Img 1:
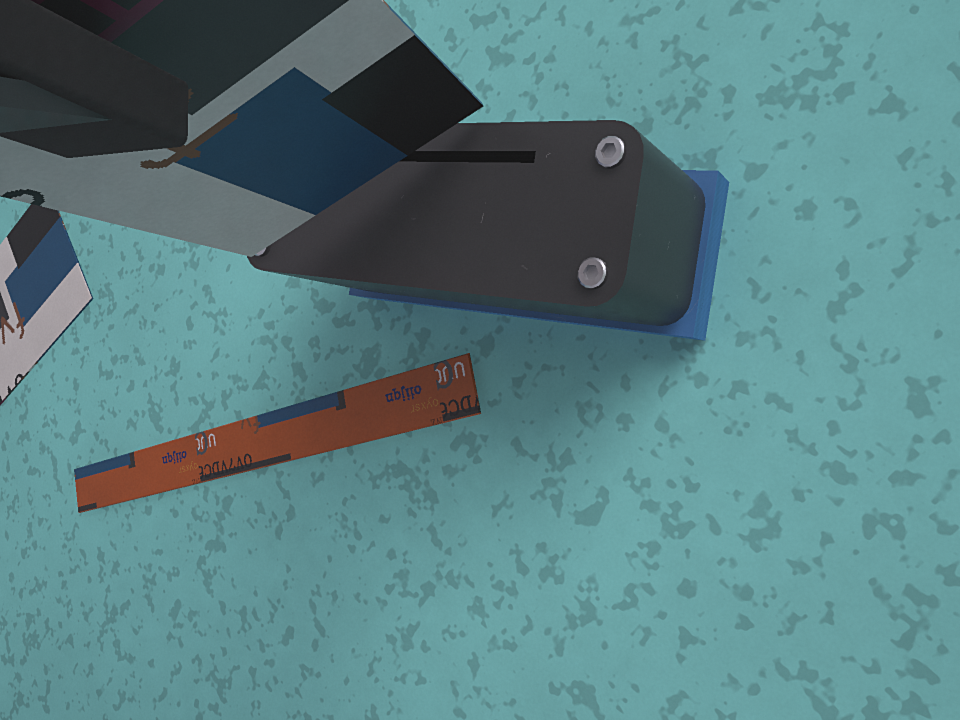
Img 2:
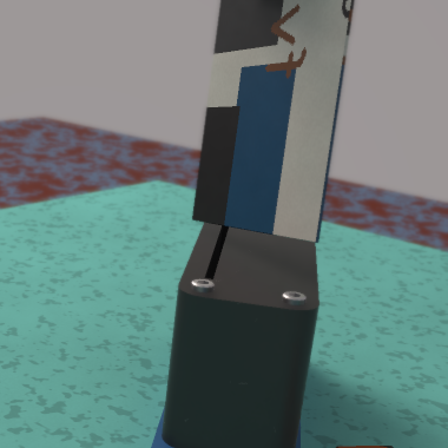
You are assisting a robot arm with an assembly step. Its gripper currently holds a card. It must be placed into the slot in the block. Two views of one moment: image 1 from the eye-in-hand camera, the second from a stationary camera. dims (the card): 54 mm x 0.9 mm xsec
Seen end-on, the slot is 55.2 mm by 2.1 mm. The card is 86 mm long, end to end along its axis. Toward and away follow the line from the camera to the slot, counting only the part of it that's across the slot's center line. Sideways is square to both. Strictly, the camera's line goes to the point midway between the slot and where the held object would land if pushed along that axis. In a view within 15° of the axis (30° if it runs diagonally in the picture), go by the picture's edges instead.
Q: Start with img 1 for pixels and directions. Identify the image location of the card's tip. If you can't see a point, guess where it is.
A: (361, 183)
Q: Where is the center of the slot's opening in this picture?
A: (407, 156)
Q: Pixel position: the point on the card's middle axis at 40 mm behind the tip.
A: (228, 116)
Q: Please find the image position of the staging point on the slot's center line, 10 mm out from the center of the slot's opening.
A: (374, 141)
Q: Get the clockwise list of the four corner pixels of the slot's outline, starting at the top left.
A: (303, 150), (534, 151), (532, 162), (302, 160)
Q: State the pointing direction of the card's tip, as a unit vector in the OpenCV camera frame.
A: [0.32, 0.02, 0.95]
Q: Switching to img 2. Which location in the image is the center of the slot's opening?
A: (218, 247)
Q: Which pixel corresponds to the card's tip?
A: (248, 230)
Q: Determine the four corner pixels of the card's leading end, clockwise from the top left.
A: (194, 220), (197, 220), (314, 242), (311, 242)
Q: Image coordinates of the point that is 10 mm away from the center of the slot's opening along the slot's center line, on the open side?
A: (223, 209)
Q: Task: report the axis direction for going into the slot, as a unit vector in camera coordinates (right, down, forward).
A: [-0.06, 0.94, 0.32]
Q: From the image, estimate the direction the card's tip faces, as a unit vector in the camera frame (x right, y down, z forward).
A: [-0.11, 0.99, 0.12]
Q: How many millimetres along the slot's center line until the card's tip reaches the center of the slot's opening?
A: 7 mm
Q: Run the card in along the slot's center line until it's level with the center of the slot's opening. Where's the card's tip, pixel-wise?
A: (244, 255)
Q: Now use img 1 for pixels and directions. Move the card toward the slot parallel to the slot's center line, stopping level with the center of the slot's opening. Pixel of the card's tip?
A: (383, 191)
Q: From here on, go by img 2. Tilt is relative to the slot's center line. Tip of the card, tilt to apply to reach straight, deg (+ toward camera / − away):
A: -12.1°
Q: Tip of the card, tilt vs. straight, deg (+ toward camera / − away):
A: 12.1°
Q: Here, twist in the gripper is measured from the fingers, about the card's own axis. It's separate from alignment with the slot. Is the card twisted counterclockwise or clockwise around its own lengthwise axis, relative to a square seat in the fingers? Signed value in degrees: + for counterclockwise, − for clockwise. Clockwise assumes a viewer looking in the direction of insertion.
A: 27.6
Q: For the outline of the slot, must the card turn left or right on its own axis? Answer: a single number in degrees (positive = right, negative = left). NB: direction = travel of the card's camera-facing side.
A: -35.6
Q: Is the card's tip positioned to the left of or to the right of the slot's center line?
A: right
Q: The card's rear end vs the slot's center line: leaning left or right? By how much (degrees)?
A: right, 0.4°
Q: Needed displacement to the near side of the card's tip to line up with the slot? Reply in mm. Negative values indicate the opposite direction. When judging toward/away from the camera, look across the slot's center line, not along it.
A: -5
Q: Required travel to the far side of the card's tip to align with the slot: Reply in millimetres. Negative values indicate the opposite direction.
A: 5
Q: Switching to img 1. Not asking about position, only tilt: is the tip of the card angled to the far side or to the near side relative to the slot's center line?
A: far side
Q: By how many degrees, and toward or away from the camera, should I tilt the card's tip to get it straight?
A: 11.6 degrees, toward the camera.
